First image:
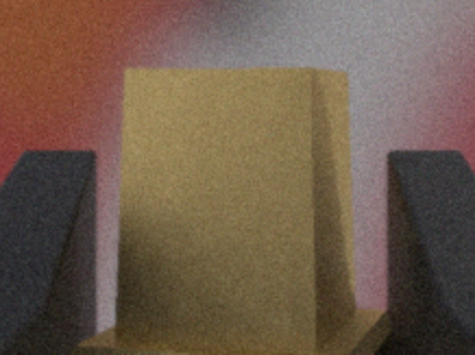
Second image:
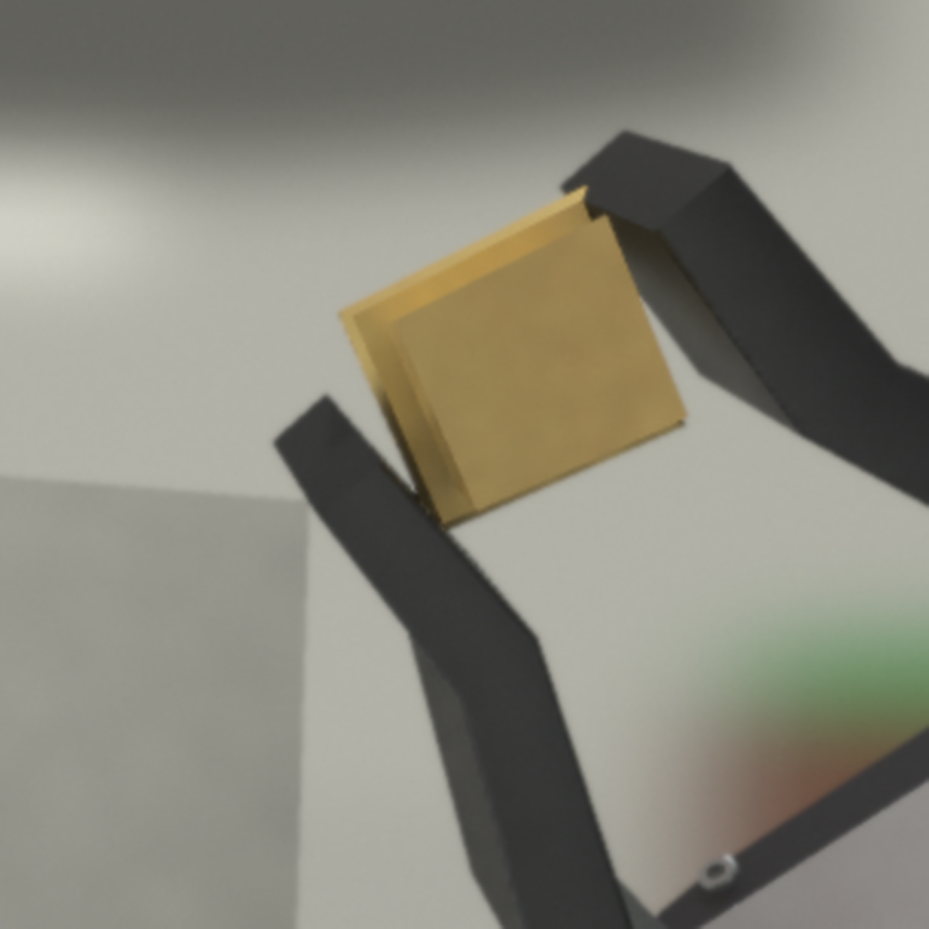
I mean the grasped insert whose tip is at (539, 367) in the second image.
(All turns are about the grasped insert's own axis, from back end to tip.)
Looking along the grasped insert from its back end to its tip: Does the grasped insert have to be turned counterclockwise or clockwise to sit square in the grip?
clockwise
